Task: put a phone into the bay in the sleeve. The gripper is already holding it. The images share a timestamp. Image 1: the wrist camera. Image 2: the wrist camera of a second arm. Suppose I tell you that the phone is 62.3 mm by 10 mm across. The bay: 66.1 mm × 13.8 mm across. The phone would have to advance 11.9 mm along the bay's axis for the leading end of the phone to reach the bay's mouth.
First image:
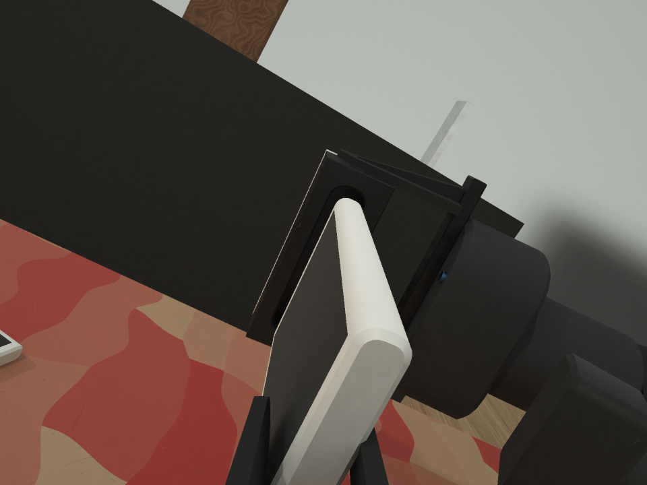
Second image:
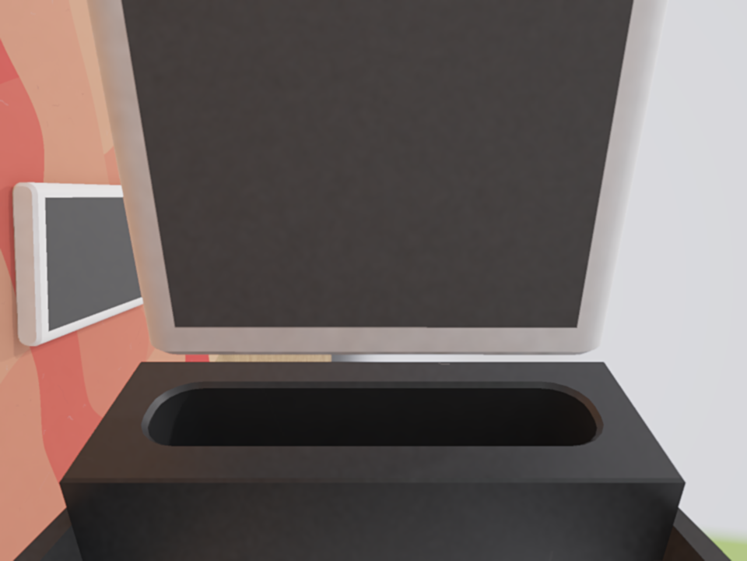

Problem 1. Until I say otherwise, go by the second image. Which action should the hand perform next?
It's lined up and straight, so guide it straight in.

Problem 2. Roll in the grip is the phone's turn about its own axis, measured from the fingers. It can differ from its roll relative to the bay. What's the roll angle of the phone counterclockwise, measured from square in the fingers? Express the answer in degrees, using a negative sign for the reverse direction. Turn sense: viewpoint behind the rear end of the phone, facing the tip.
-22

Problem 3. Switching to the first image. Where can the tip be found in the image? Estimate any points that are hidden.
(316, 275)

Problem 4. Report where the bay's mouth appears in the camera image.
(317, 265)

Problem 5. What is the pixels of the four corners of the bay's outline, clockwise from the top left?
(336, 182), (370, 197), (299, 341), (268, 329)

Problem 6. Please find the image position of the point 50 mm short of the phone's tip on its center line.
(314, 341)

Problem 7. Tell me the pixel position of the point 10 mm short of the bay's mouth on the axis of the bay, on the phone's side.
(316, 275)

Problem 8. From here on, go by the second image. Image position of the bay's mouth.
(372, 411)

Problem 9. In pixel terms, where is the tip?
(375, 341)

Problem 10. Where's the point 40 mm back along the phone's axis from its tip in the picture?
(376, 32)

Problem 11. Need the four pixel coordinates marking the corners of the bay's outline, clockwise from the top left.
(167, 384), (577, 384), (609, 442), (135, 442)

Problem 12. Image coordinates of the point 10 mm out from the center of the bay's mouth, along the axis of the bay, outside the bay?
(372, 354)

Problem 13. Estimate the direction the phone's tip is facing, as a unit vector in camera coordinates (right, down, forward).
[0.00, 0.91, 0.42]

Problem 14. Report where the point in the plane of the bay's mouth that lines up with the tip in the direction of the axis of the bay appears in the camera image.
(375, 409)

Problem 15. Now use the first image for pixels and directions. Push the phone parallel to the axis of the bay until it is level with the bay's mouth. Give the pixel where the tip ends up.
(316, 264)

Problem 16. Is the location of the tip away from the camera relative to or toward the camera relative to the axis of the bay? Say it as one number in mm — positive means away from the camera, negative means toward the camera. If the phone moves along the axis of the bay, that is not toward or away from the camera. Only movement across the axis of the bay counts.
-0.6

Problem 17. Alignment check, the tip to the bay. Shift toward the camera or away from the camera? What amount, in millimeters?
Away, 0.6 mm
